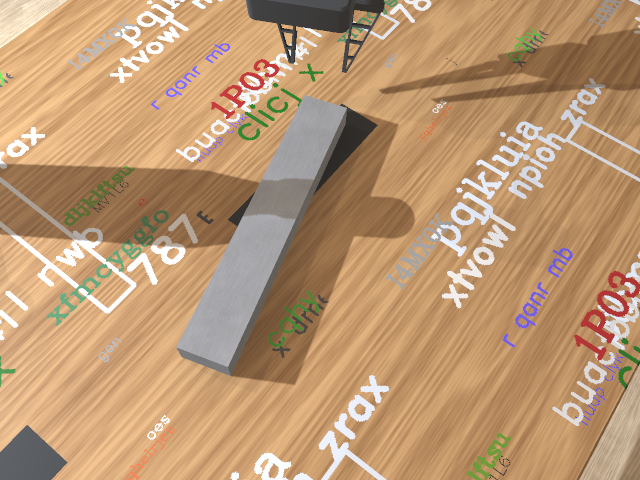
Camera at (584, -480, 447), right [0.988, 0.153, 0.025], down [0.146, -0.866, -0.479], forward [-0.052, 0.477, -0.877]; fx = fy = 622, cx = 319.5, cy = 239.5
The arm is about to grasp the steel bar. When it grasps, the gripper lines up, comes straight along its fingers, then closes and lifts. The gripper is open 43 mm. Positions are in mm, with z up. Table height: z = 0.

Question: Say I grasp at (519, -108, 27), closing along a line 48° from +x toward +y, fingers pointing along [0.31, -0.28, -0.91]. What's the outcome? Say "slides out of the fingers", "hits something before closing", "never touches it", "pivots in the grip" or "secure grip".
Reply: never touches it
